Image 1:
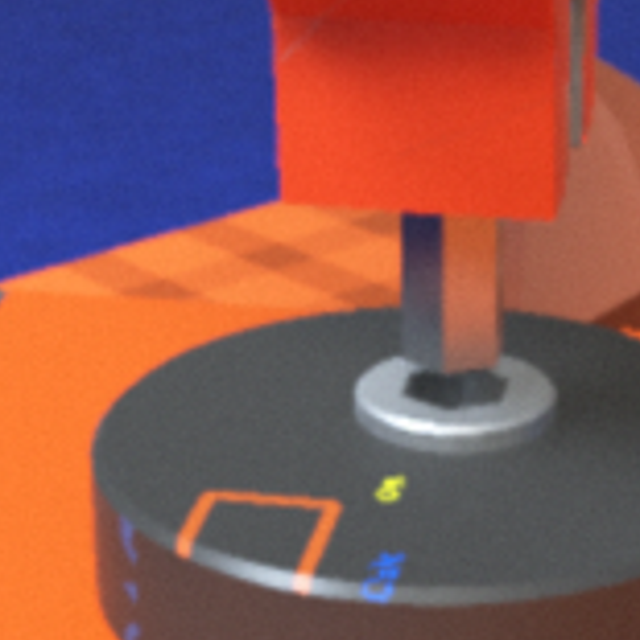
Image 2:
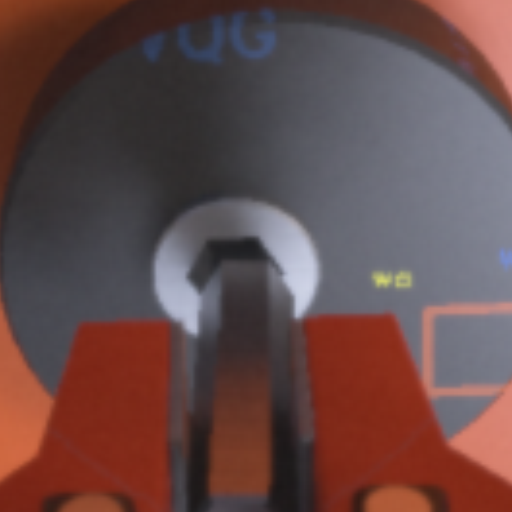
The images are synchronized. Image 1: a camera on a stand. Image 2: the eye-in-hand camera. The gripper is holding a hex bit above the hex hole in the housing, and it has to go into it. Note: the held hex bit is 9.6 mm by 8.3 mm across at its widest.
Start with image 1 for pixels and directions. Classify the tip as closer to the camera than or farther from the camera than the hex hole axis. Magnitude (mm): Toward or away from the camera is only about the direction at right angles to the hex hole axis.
closer, 1 mm

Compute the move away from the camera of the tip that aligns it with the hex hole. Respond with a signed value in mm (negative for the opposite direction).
1

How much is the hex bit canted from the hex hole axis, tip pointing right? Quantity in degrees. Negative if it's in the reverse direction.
1

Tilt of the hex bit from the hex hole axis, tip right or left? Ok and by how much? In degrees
right, 1°

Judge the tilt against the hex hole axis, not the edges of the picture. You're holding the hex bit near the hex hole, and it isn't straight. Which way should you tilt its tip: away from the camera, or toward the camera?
away
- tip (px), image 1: (453,360)
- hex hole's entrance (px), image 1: (455,387)
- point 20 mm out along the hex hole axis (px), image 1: (457,175)
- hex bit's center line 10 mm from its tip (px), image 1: (452,253)
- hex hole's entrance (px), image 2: (235,275)
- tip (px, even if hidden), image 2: (247,291)
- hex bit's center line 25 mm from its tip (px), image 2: (242,467)
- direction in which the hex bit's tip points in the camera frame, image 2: [0.06, -0.37, 0.93]
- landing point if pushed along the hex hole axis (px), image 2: (246,274)
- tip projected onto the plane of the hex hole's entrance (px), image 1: (453,392)
